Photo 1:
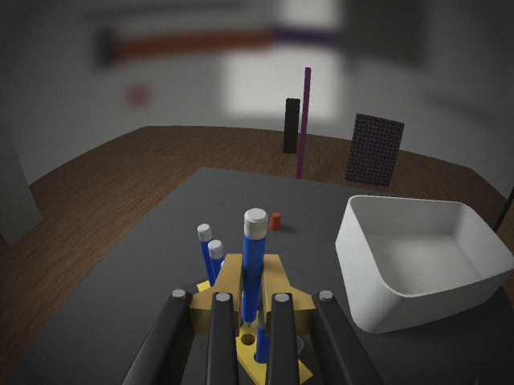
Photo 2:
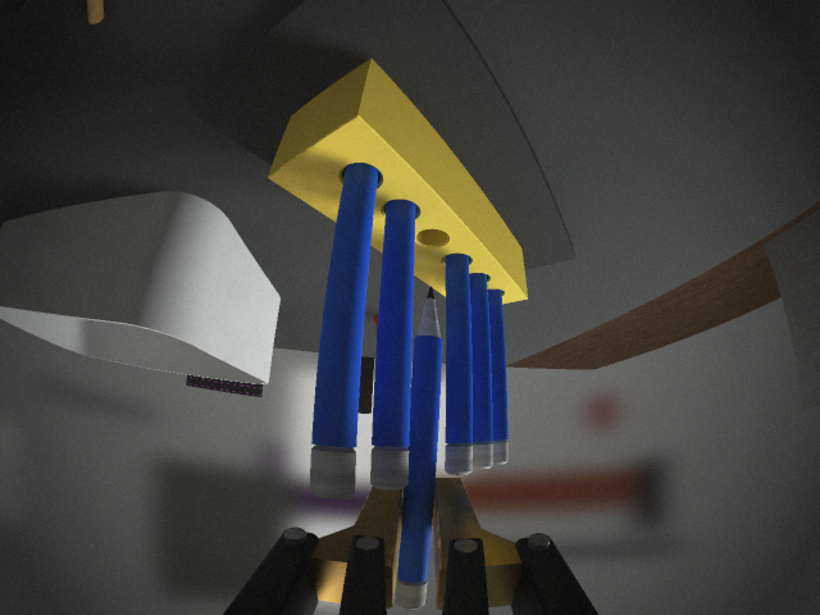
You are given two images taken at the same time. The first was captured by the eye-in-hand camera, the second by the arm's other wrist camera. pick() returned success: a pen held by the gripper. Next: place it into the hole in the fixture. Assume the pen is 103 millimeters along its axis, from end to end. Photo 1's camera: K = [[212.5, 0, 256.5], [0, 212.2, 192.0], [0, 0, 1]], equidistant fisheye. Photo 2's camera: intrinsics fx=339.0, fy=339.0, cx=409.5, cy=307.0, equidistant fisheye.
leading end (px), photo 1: (248, 326)
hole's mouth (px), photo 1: (248, 339)
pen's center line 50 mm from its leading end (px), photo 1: (251, 291)
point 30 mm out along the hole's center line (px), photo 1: (247, 324)
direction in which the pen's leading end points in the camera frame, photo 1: [-0.06, 0.86, 0.51]
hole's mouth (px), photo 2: (432, 238)
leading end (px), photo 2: (431, 287)
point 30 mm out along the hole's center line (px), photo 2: (431, 323)
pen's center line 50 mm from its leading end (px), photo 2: (422, 444)
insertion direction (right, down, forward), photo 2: [0.03, -0.93, 0.36]
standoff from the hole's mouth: 16 mm
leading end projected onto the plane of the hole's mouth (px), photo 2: (431, 245)
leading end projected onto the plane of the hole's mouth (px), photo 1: (248, 334)

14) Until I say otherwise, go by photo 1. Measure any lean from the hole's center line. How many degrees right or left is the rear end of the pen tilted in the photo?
2° right.

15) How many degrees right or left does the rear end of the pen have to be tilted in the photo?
2° left.

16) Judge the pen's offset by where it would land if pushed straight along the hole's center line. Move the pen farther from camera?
No

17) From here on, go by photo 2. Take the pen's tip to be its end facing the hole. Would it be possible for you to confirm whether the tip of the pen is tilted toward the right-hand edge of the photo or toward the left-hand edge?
It is tilted toward the right-hand edge.

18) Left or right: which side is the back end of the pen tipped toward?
Left

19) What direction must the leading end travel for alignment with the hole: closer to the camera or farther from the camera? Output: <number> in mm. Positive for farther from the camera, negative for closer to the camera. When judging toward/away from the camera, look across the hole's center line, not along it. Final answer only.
-4

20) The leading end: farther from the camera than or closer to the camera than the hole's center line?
farther
